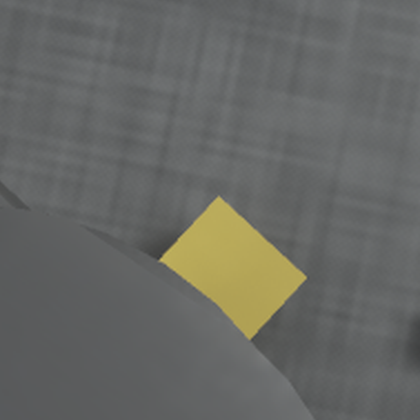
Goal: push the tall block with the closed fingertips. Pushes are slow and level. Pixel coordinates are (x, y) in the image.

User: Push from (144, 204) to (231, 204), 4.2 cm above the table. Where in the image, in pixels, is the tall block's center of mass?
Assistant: (217, 285)

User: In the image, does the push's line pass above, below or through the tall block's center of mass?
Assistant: Above it

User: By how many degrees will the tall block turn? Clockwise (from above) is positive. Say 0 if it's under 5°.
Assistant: 31
